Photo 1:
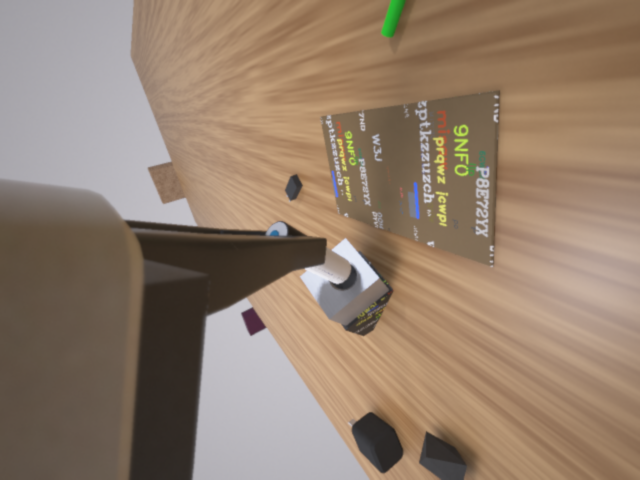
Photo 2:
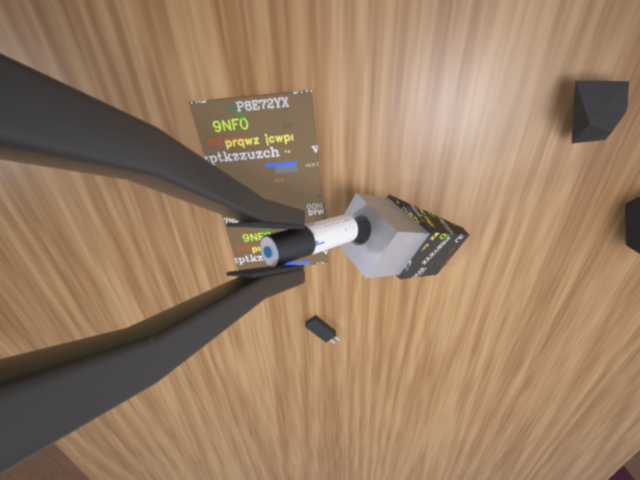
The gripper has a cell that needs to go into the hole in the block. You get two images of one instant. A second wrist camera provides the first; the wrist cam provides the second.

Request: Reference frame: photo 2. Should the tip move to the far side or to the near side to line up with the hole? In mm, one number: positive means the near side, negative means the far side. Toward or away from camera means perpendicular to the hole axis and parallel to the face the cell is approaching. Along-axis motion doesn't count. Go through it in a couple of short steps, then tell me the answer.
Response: Photo 2: tip at [347, 227], hole at [358, 229]
Photo 1: tip at [339, 270], hole at [342, 275]
Let g be the gap along the axis, d the offset away from photo 2's camera, and s the offset downward in photo 2
s ≈ -0.7 mm
In photo 2 it looks 5.9 mm out along the axis: 0.67 g + 0.75 d = 5.9
In photo 1 it looks -0.9 mm across the axis (down is positive): -0.92 d + 0.39 s = -0.9
Solving: g = 8.0 mm, d = 0.7 mm
Final answer: +0.7
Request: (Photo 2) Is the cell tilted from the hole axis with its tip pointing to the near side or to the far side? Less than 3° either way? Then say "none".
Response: none
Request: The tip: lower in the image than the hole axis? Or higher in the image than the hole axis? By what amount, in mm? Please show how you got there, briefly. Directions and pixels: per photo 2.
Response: Tip at [347, 227], hole at [358, 229]
Gap along the axis ≈ 8.1 mm
Pushed straight in, it lands at [357, 228]
Its miss has a component of 1.2 px toward the top of the picture
Scale that way ≈ 1.83 px/mm
Offset = 1.2 / 1.83 = 0.7 mm
Final answer: 0.7 mm higher
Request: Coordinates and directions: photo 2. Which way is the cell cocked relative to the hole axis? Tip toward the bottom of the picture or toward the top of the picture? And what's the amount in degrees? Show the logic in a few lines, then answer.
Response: Tip at [347, 227]
50 mm back along its center line: [268, 251]
If it were straight, that would be at [265, 222]
The difference has a component of 28.7 px toward the bottom of the picture
At about 2.38 px/mm, that's 28.7 / 2.38 = 12.1 mm
Its rear end leans asin(12.1 / 50) = 14° that way, so its tip points toward the top of the picture
Final answer: 14° up
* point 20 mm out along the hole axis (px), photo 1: [330, 265]
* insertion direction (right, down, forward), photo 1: [0.36, 0.36, 0.86]
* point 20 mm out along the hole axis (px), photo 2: [332, 228]
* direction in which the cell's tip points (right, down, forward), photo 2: [0.71, -0.22, 0.66]
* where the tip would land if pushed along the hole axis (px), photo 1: [344, 274]
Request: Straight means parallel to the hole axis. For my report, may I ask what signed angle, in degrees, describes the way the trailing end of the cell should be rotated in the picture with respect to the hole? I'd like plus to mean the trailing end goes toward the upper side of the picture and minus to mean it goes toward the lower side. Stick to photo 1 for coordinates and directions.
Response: -3°
